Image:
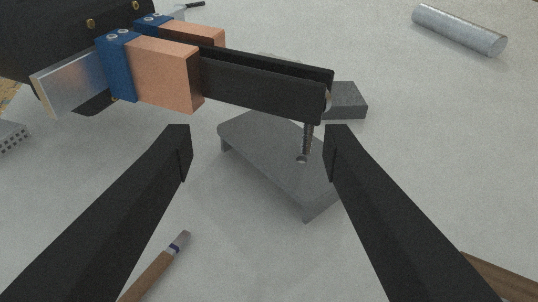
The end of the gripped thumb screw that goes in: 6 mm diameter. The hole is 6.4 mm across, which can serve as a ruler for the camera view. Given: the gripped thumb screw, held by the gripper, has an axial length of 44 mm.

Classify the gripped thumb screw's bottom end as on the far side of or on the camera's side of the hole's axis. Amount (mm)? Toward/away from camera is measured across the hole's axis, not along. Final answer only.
Far side, 2.5 mm
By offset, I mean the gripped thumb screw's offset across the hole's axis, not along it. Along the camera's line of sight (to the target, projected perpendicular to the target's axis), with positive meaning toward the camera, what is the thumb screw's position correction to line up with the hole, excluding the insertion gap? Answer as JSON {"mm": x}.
{"mm": 2.5}
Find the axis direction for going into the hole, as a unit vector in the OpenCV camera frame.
[-0.03, 0.76, 0.65]
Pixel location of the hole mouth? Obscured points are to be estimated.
[301, 159]
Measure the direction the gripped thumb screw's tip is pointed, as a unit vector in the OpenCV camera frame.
[-0.03, 0.76, 0.65]
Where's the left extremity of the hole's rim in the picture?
[296, 158]
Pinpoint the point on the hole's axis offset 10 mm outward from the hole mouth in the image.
[303, 146]
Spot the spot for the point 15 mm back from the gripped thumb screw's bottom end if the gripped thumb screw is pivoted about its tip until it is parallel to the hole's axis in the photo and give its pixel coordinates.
[308, 131]
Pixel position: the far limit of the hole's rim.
[302, 155]
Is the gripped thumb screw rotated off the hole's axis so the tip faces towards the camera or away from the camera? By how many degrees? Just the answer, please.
0 degrees
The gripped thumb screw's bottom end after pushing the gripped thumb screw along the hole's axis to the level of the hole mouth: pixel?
[304, 156]
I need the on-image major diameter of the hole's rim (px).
11 px
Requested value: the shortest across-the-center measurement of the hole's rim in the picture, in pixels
7 px
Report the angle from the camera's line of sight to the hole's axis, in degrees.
48 degrees
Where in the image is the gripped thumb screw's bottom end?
[305, 152]
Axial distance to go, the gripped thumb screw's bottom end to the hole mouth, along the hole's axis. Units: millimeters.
3.5 mm
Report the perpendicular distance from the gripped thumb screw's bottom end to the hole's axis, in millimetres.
2.8 mm
